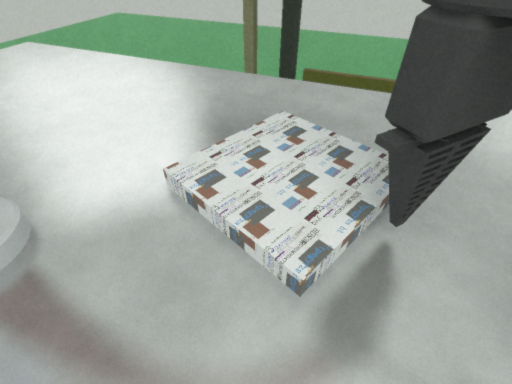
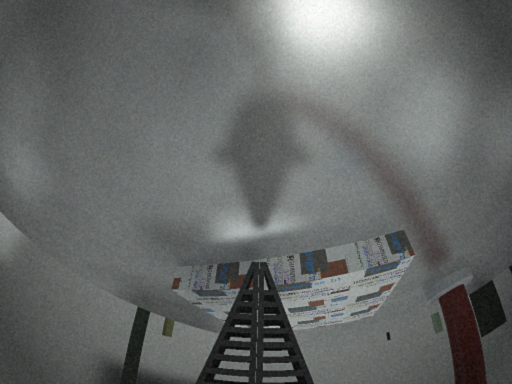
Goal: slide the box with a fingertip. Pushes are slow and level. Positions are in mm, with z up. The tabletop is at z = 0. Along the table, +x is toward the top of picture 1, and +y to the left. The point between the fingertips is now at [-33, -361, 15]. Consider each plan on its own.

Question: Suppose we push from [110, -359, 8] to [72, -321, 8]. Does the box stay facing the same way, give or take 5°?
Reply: Yes.

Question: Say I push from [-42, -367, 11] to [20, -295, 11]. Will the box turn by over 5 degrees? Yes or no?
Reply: No

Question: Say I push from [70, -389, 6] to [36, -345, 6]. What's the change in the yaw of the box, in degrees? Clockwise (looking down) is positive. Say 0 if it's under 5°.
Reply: 11

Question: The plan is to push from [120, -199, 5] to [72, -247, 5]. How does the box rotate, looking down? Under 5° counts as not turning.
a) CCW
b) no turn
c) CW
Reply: b

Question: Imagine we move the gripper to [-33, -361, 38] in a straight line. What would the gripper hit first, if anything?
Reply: Nothing

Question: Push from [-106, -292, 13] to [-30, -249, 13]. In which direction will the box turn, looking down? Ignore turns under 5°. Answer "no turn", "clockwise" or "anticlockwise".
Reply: clockwise

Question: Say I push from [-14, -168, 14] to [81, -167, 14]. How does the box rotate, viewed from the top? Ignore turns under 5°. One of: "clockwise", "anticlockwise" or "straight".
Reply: clockwise
